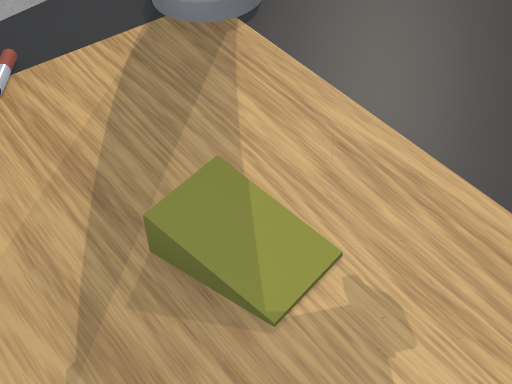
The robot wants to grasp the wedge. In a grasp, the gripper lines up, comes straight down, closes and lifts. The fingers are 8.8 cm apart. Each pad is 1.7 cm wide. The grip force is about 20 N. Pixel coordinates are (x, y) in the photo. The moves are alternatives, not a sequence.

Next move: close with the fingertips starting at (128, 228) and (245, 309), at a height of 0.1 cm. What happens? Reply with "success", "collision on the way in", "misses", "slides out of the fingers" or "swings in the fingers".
collision on the way in

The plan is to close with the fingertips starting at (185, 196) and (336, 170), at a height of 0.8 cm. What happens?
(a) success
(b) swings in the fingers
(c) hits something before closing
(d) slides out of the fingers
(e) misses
d
